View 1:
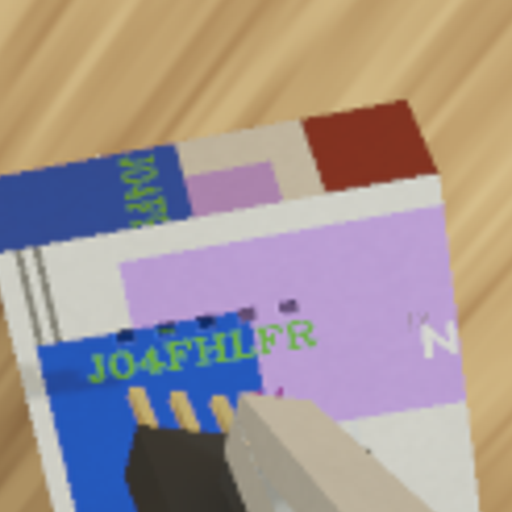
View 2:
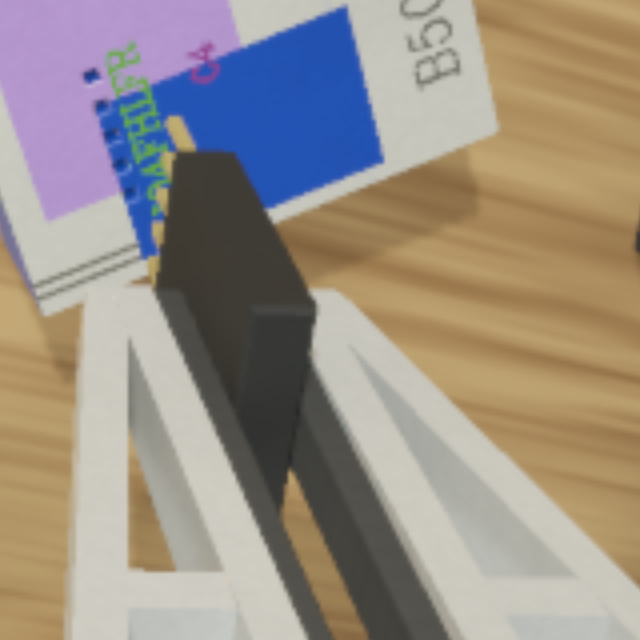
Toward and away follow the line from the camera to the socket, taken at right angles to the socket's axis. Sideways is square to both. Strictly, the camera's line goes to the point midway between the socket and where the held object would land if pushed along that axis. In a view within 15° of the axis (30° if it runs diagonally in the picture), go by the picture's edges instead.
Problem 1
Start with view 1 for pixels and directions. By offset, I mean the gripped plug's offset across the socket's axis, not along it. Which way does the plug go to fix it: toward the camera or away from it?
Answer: Toward the camera, 0.8 mm.
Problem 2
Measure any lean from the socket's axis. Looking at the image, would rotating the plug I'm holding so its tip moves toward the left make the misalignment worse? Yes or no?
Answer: Yes
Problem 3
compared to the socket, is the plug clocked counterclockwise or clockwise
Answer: clockwise
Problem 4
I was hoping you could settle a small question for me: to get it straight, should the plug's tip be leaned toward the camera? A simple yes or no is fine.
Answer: Yes
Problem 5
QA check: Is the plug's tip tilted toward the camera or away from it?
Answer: The tip is tilted 7° away from the camera.
